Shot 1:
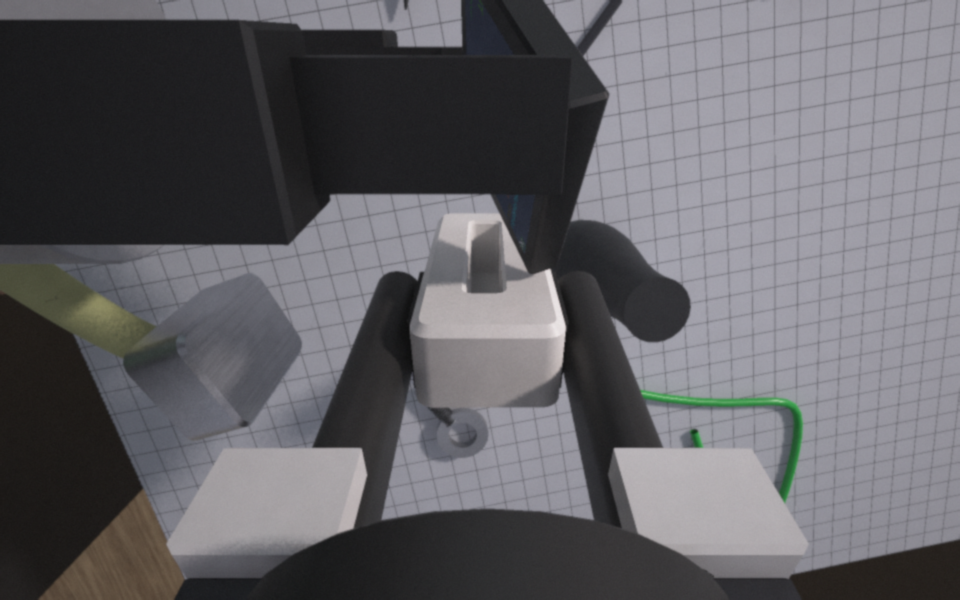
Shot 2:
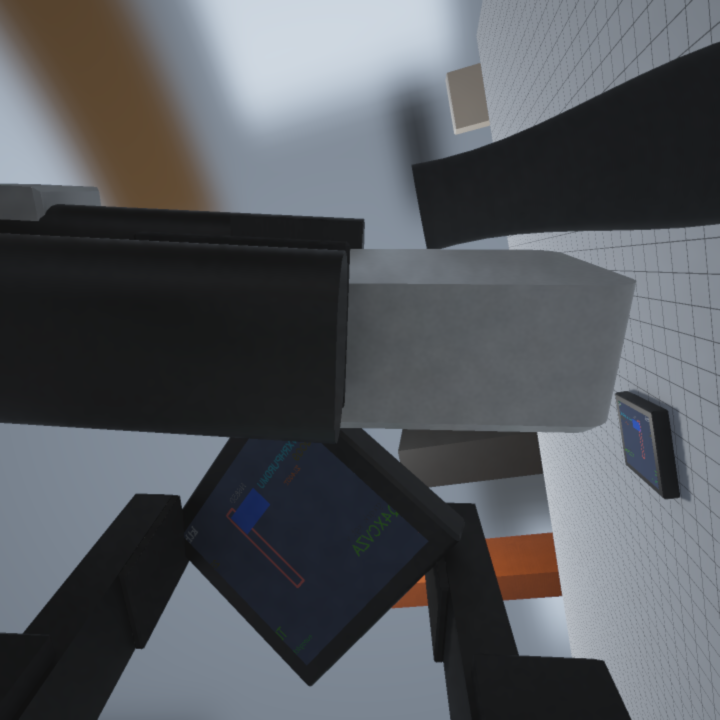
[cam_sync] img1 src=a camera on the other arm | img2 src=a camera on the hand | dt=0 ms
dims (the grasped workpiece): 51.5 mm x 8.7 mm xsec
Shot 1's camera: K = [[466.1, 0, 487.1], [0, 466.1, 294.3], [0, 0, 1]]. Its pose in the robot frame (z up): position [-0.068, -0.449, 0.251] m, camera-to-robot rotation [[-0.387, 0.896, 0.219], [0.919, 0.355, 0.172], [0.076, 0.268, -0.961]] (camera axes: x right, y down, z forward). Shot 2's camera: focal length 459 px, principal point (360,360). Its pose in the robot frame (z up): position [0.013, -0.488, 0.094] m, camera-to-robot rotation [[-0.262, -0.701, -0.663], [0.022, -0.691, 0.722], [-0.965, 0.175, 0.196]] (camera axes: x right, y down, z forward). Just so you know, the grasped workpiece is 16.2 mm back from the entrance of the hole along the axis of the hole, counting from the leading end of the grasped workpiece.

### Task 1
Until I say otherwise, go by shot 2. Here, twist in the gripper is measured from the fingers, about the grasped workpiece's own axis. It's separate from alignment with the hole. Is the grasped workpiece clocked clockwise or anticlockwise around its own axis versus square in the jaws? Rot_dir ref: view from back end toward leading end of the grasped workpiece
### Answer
anticlockwise
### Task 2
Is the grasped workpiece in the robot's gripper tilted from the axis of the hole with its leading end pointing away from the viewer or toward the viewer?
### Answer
toward
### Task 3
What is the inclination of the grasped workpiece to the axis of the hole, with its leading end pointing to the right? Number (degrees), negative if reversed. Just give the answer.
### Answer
34
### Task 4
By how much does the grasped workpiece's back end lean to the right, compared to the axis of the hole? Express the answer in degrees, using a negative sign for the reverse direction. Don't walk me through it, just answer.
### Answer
-34
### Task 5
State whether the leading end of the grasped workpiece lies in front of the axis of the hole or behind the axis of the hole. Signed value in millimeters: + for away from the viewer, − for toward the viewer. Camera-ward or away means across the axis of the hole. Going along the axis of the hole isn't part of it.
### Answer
7
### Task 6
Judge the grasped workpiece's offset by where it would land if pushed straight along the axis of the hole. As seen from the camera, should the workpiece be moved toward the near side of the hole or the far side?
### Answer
near
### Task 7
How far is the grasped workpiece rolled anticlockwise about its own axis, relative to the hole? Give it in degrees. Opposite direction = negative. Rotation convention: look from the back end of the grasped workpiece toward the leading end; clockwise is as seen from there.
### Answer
21
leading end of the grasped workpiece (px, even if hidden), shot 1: (507,200)
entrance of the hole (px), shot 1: (484,250)
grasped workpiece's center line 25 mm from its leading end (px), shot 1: (514,135)
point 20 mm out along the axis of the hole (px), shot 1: (484,186)
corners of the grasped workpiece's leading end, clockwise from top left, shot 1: (467,142), (488,137), (554,265), (530,273)
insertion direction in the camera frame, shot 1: [0.00, 0.87, 0.48]
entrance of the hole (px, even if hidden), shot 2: (370,388)
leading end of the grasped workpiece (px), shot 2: (369,444)
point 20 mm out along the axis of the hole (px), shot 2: (369,478)
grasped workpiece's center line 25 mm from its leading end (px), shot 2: (307,519)
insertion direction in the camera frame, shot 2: [0.00, -0.94, -0.35]
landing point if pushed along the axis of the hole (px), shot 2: (369,374)
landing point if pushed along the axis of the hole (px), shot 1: (506,251)
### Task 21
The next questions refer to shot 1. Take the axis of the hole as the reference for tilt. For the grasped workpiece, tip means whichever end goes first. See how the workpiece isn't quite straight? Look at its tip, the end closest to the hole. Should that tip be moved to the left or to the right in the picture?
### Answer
Right
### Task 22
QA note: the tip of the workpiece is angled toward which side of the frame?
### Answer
Left
